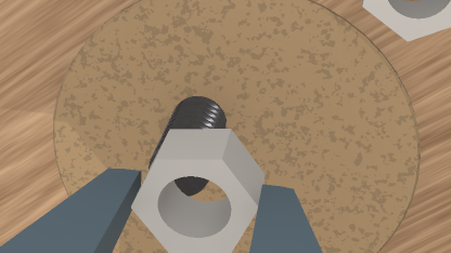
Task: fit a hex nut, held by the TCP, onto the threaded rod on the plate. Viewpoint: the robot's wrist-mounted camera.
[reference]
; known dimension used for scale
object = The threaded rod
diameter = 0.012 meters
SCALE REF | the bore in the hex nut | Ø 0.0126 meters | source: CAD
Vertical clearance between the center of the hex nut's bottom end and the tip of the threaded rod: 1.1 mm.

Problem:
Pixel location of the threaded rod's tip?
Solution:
x=178, y=172
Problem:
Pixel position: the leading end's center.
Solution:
x=205, y=173
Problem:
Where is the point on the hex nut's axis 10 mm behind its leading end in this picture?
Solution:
x=194, y=206
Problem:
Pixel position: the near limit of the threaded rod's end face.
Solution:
x=187, y=148
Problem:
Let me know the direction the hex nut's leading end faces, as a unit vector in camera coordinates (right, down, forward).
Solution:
[0.06, -0.37, 0.93]
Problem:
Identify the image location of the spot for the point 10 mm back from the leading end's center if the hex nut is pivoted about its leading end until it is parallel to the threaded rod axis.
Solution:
x=194, y=207
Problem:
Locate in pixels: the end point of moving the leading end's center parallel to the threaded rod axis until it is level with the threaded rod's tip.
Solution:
x=206, y=170
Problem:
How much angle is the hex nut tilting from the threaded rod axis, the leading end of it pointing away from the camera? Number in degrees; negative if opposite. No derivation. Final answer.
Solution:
0.0
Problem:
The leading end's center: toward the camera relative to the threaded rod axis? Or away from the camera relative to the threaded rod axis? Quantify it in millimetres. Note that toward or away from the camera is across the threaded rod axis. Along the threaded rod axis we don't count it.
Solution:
Toward, 2.6 mm
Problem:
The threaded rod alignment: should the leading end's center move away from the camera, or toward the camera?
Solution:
Away
